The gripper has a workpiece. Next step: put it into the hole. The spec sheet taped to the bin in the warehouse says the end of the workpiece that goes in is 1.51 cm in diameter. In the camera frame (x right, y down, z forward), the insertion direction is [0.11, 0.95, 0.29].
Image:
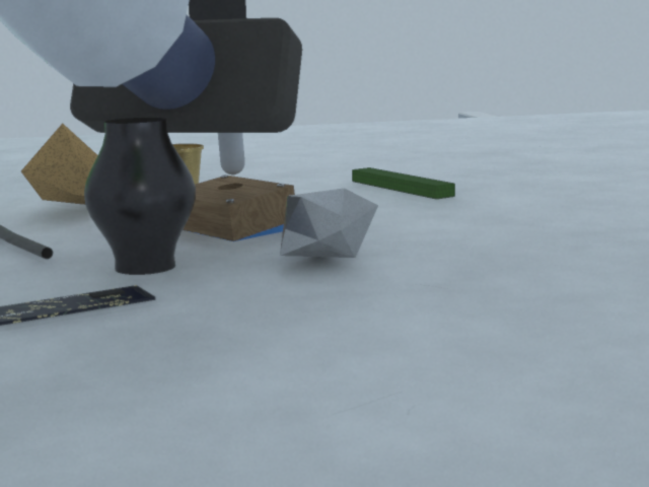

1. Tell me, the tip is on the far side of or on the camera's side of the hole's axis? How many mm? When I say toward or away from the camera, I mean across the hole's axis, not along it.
Hard to tell from this view: somewhere between 3.0 mm to the camera's side and 9.0 mm to the far side. I'd look again from closer, or from another side.
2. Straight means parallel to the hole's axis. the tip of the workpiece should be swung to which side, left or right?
right
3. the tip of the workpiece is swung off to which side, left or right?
left
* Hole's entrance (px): (230,186)
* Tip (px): (233,174)
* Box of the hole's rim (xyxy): [217, 183, 243, 189]
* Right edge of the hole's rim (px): (243,184)
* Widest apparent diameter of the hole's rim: 26 px
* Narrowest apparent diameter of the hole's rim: 6 px
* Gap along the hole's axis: 6.9 mm
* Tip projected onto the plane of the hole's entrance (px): (235,185)
